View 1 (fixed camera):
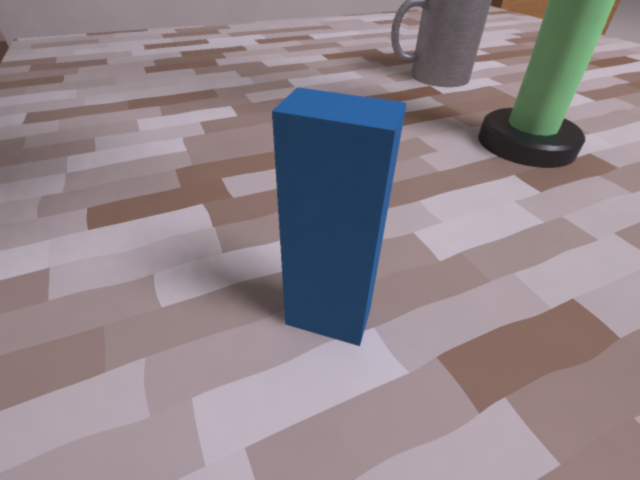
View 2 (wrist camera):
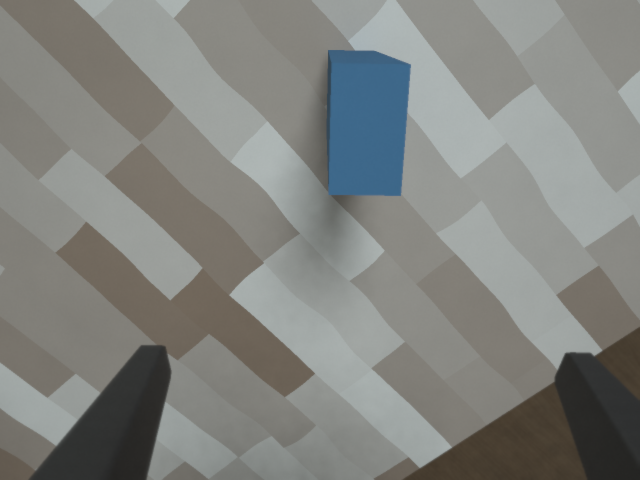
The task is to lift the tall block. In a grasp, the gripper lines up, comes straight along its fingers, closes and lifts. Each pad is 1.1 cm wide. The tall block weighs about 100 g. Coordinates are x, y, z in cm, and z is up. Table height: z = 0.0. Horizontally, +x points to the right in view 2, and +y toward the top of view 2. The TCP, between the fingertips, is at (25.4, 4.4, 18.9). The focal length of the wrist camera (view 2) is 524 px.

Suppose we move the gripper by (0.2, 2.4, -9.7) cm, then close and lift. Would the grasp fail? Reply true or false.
false

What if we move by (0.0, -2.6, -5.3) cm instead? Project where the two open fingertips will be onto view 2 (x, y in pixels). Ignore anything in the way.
(221, 332) and (478, 336)

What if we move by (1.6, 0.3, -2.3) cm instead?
(256, 295) and (587, 301)

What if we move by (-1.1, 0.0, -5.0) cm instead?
(178, 262) and (455, 267)

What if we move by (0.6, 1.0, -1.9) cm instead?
(209, 277) and (558, 283)

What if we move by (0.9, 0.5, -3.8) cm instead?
(234, 263) and (536, 268)

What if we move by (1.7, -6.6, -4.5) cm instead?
(276, 446) and (522, 450)

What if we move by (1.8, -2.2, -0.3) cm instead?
(258, 431) and (614, 437)
